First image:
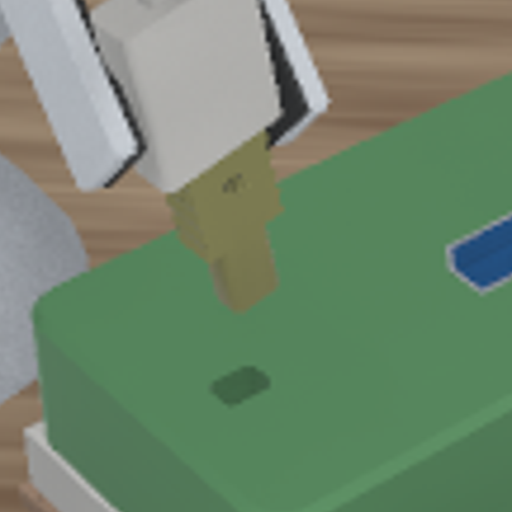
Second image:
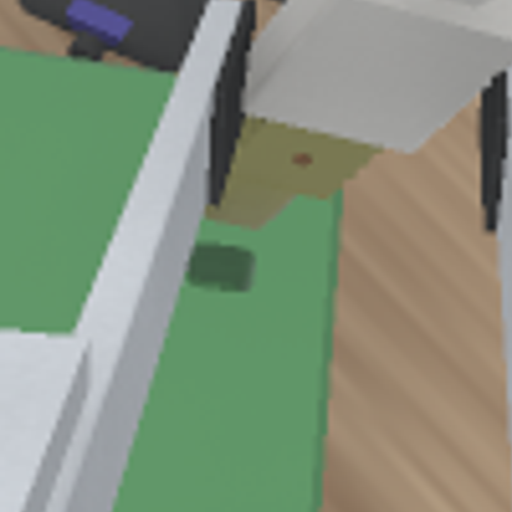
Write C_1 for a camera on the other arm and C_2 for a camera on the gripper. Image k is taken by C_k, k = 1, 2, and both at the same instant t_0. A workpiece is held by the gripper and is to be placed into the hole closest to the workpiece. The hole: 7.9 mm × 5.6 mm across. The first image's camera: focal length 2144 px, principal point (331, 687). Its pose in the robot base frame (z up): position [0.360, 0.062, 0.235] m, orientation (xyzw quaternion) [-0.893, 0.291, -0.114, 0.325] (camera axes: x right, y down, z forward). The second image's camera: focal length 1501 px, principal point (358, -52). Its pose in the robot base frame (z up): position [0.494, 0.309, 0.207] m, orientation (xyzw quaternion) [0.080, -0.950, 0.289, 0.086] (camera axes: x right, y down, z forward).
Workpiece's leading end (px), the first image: (248, 290)
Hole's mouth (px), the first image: (240, 385)
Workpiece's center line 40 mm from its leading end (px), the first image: (185, 51)
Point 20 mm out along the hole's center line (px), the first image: (237, 268)
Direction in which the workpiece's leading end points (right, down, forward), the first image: [0.14, 0.52, 0.84]
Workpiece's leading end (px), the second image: (234, 202)
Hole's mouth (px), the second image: (221, 267)
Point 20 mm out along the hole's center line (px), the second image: (247, 198)
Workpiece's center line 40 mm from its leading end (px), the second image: (394, 34)
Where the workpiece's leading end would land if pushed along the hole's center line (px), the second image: (214, 258)
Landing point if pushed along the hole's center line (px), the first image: (250, 386)
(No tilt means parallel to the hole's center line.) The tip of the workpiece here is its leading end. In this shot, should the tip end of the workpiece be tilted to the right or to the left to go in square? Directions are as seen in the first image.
It should be tilted to the left.
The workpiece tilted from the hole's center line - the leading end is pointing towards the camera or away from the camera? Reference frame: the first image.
Away
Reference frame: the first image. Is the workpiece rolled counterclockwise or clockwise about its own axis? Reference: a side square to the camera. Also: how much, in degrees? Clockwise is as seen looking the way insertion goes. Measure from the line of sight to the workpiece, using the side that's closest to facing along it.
Unclear from this view: somewhere between 22° counterclockwise and 52° counterclockwise. I'd look again from closer, or from another side.
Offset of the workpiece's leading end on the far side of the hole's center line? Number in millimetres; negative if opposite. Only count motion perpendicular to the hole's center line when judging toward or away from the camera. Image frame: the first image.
-0.2
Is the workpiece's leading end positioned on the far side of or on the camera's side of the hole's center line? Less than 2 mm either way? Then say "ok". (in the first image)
ok
